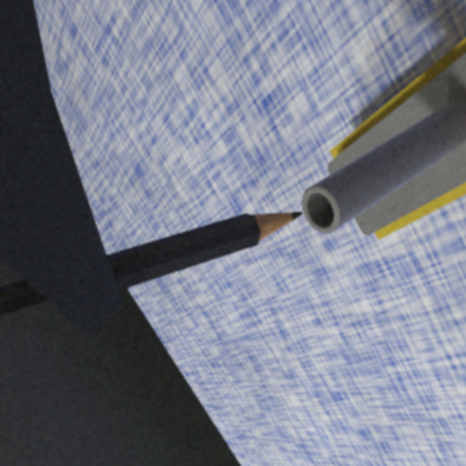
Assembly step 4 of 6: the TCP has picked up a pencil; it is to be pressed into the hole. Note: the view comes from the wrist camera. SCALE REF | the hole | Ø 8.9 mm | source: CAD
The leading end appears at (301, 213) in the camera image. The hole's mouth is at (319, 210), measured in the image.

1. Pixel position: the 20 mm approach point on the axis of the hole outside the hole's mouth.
(263, 246)

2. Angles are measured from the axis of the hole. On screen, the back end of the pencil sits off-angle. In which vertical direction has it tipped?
Up

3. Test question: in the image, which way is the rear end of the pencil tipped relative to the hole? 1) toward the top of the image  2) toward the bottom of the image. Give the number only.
1

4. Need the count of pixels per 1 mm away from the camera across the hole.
2.8

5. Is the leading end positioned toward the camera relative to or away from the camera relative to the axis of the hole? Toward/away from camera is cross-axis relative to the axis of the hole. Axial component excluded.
Away

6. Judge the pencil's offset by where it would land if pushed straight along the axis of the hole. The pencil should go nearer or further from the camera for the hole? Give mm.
Nearer, 6 mm.

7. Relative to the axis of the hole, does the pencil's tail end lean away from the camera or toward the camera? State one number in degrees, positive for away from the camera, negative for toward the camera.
5.4

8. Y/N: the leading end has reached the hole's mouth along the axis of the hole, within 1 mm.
Yes

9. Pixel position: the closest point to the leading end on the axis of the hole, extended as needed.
(318, 211)

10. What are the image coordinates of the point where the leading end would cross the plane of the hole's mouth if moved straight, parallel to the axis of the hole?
(302, 213)

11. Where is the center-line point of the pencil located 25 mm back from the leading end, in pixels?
(218, 239)
